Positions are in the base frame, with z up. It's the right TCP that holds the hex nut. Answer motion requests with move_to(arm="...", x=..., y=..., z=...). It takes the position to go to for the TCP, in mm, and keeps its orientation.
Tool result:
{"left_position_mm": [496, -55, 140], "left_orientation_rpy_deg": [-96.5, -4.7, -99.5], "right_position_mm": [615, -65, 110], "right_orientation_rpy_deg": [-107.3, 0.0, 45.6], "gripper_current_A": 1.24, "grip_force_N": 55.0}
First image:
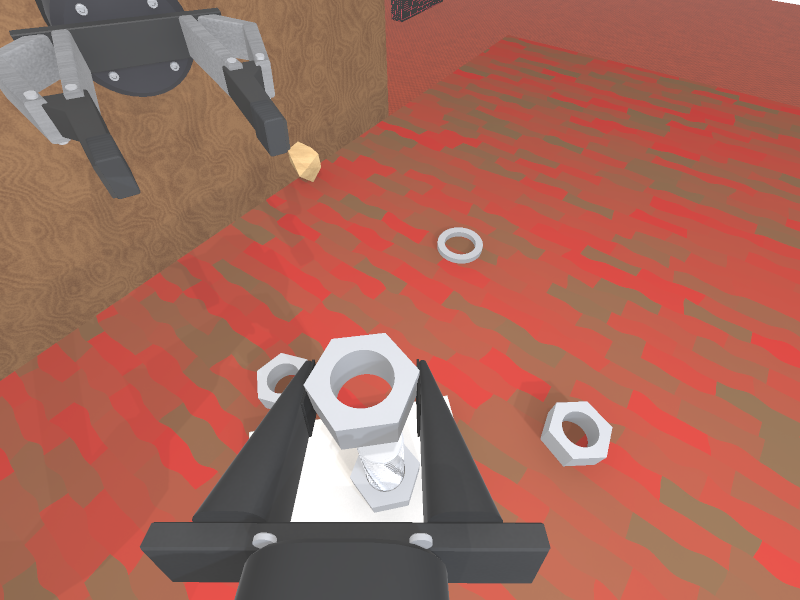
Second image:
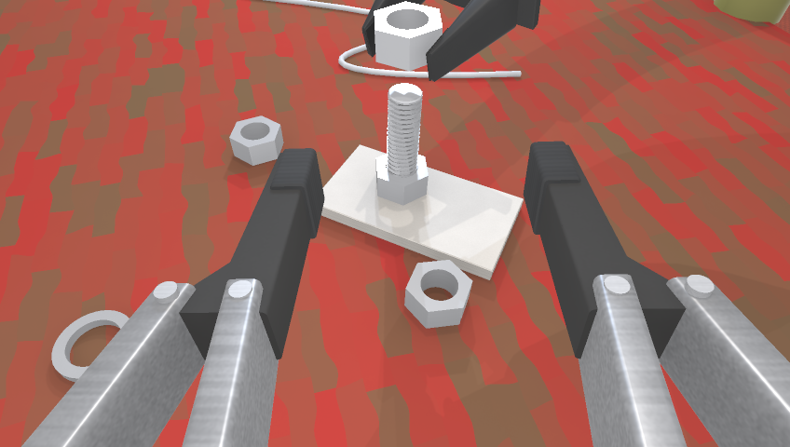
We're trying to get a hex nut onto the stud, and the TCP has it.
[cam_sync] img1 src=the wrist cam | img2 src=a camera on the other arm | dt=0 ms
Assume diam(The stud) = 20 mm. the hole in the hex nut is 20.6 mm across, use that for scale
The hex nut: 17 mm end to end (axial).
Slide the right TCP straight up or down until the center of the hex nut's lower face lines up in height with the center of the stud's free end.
move_to(arm="right", x=615, y=-65, z=82)
